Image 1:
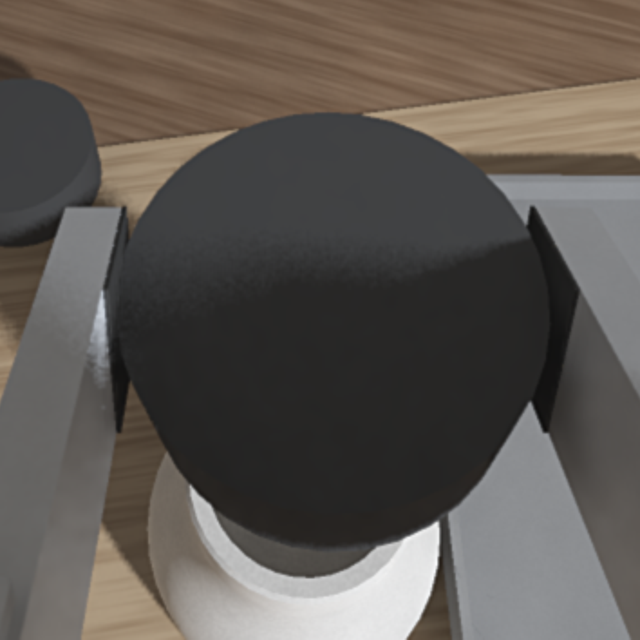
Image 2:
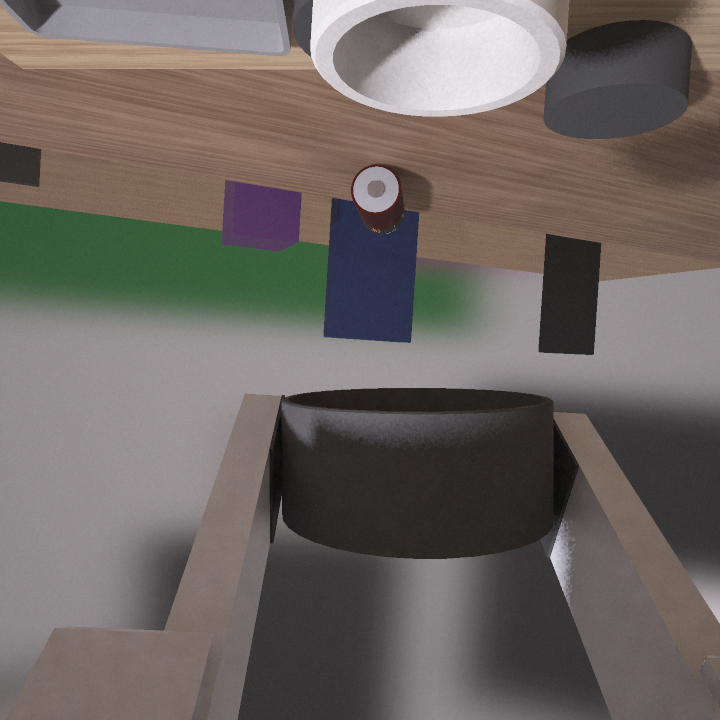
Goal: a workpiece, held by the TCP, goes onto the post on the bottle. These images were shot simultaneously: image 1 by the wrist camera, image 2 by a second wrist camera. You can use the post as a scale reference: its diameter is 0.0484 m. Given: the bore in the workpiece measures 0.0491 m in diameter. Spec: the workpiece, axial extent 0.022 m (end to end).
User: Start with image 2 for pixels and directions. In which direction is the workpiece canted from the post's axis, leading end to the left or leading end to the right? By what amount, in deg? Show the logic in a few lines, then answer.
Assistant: Leading end at (414, 397)
20 mm back along its center line: (414, 498)
If it were straight, that would be at (407, 498)
The difference has a component of 6.9 px to the right
At about 5.12 px/mm, that's 6.9 / 5.12 = 1.3 mm
Its tail end leans asin(1.3 / 20) = 4° that way, so its leading end points to the left
Answer: Left, 4°
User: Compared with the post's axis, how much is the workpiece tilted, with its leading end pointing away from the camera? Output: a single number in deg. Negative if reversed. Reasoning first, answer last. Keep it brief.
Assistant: If it were straight, the workpiece would be seen about 95° from end-on
It's seen about 95° from end-on
Its tail end leans 95 - 95 = 0°
Answer: 0
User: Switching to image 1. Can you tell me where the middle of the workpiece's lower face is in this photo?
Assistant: (326, 352)
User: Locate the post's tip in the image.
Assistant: (303, 469)
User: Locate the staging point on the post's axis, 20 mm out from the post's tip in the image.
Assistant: (309, 441)
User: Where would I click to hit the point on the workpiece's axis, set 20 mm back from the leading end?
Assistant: (328, 292)
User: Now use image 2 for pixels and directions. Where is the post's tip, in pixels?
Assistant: (434, 67)
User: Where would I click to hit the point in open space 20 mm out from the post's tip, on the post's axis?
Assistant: (427, 169)
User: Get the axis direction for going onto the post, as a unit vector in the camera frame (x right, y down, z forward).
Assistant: [0.06, -1.00, -0.01]
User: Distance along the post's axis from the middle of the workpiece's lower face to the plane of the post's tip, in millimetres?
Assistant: 64.5 mm
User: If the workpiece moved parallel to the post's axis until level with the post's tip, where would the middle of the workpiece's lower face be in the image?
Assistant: (435, 66)
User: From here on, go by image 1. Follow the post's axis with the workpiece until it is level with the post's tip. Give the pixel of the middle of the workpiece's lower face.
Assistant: (302, 469)
